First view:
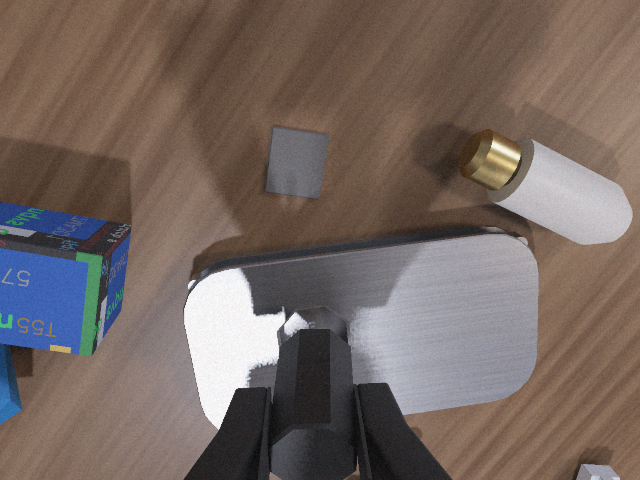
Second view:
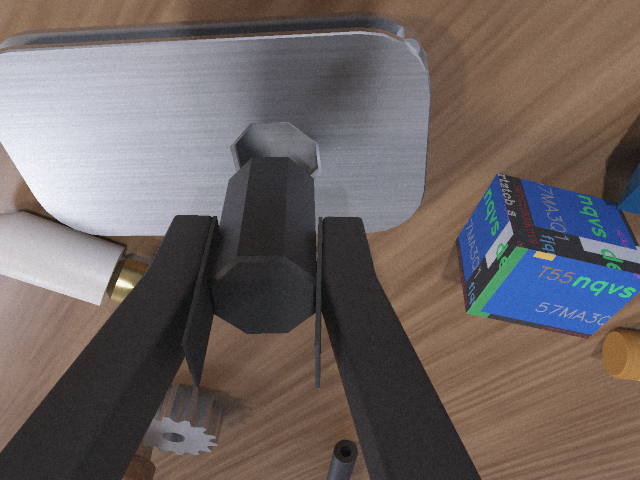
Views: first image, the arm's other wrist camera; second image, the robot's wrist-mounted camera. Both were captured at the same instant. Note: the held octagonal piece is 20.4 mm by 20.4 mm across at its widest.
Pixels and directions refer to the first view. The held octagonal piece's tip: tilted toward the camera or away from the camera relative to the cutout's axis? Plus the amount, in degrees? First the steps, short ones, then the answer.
Tip at (315, 356)
30 mm back along its center line: (313, 434)
If it were straight, that would be at (325, 420)
The difference has a component of 12.9 px away from the camera
At about 3.53 px/mm, that's 12.9 / 3.53 = 3.7 mm
Its tail end leans asin(3.7 / 30) = 7° that way, so its tip points toward the camera
=> toward, 7°

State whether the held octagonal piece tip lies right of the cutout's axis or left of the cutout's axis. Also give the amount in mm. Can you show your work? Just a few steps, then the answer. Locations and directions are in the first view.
Tip at (315, 356), cutout at (314, 340)
Gap along the axis ≈ 11.6 mm
Pushed straight in, it lands at (312, 337)
Its miss has a component of 1.4 px left
Scale that way ≈ 3.19 px/mm
Offset = 1.4 / 3.19 = 0.4 mm
=> left, 0.4 mm

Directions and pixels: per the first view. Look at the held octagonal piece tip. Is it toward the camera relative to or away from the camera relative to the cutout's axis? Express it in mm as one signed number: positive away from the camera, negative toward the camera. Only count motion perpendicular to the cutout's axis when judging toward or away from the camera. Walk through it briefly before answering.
The first view: tip at (315, 356), cutout at (314, 340)
The second view: tip at (272, 192), cutout at (276, 160)
Let g be the gap along the axis, d the offset away from the first view's camera, and s the offset to the right in the first view
s ≈ -0.4 mm
In the first view it looks 4.7 mm out along the axis: 0.48 g + 0.88 d = 4.7
In the second view it looks 7.8 mm out along the axis: 0.62 g - 0.74 d + 0.27 s = 7.8
Solving: g = 11.6 mm, d = -1.0 mm
=> -1.0
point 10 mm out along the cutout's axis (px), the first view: (317, 356)
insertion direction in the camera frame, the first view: [-0.10, -0.30, 0.95]
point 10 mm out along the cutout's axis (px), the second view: (271, 184)
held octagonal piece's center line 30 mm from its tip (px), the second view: (266, 273)
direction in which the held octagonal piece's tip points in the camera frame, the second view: [-0.03, -0.61, 0.79]
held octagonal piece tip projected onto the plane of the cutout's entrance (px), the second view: (278, 163)

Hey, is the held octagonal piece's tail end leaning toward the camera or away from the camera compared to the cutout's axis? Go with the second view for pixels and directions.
toward

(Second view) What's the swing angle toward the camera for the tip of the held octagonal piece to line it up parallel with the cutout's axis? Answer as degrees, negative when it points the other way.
9
